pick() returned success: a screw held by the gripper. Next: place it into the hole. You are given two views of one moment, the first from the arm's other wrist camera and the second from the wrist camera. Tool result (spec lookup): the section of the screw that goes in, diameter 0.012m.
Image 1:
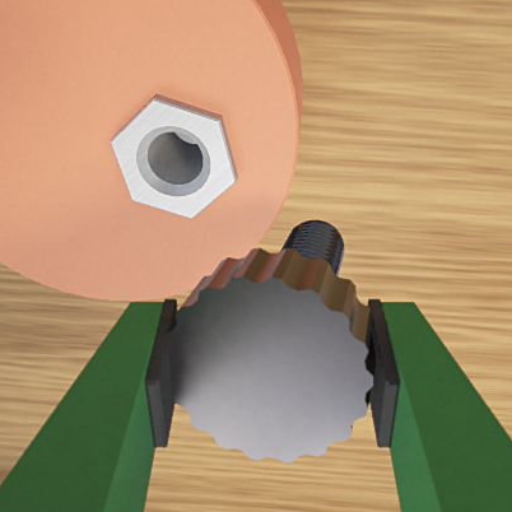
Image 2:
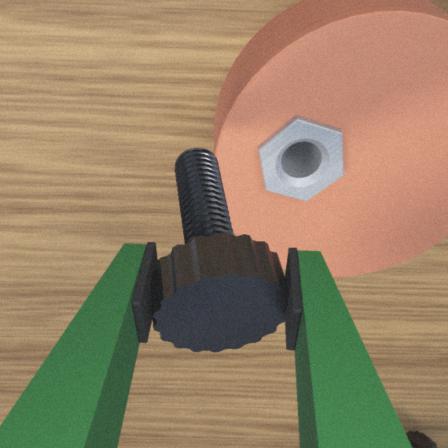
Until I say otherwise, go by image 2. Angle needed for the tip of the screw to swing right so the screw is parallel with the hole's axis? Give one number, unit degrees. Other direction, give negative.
6
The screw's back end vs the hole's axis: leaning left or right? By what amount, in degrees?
6° right
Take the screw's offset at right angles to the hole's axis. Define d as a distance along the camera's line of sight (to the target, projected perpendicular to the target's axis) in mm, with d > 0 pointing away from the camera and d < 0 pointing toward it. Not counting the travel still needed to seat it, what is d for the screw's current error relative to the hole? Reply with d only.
-14.6
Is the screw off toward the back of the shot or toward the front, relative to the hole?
Toward the front
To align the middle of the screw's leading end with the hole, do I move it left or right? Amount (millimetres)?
30.0 mm right
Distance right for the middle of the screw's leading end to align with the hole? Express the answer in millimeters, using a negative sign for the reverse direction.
30.0
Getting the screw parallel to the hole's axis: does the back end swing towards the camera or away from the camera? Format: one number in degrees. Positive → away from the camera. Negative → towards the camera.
-10
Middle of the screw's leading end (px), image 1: x=316, y=246
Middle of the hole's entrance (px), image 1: x=173, y=162
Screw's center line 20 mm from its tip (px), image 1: x=299, y=286
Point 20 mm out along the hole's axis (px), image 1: x=152, y=203
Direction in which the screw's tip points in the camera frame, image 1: [0.20, -0.39, 0.90]
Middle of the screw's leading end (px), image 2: x=196, y=164
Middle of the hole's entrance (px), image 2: x=302, y=163
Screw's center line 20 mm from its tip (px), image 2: x=205, y=217
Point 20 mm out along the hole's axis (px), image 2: x=312, y=200
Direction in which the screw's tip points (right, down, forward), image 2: [-0.14, -0.79, 0.59]
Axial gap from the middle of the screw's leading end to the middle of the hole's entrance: 17.6 mm
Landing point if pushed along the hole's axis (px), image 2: x=197, y=134
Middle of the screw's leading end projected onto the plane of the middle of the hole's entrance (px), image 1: x=317, y=206
